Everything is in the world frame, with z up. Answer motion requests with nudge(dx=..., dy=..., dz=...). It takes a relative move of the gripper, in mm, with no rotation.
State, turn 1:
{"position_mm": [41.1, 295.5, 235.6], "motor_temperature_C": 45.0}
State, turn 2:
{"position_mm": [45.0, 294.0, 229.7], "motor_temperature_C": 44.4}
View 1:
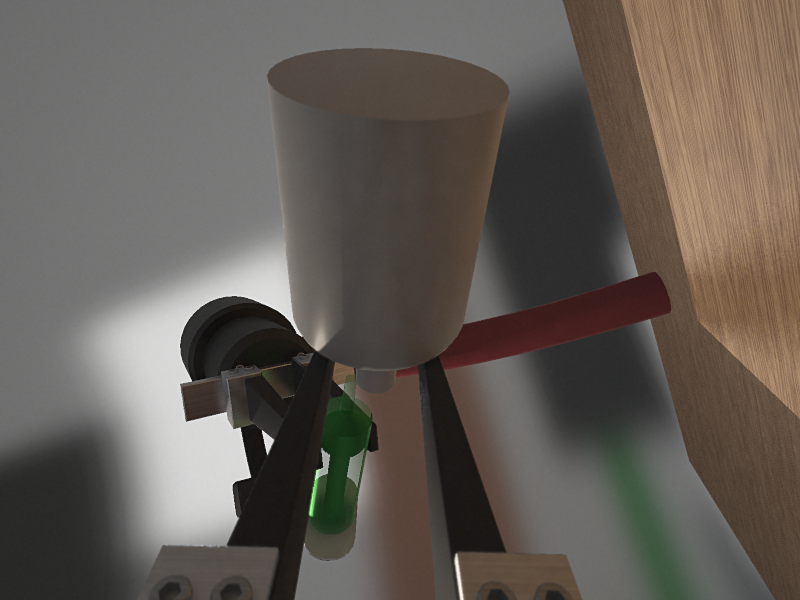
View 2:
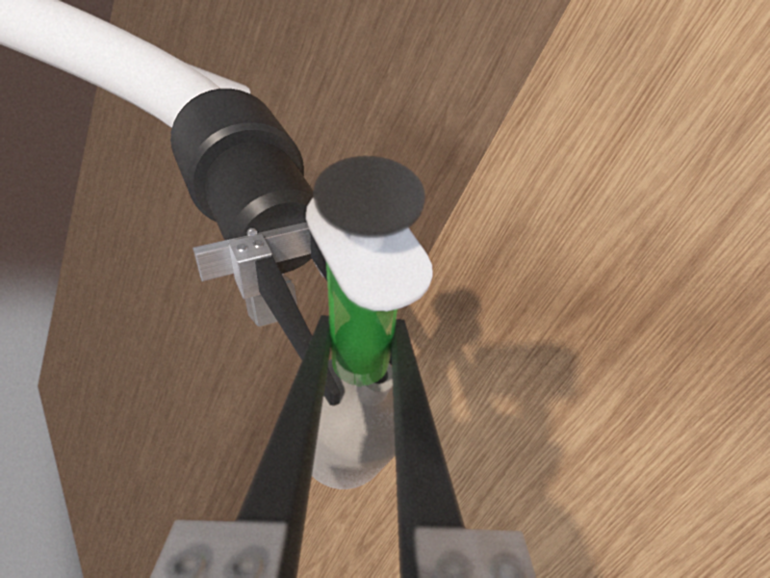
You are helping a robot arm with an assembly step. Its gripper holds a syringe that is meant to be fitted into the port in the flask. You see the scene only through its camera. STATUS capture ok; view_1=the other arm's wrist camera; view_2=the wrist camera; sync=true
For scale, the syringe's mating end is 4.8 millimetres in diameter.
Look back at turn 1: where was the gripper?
[41.1, 295.5, 235.6]
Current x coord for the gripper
45.0
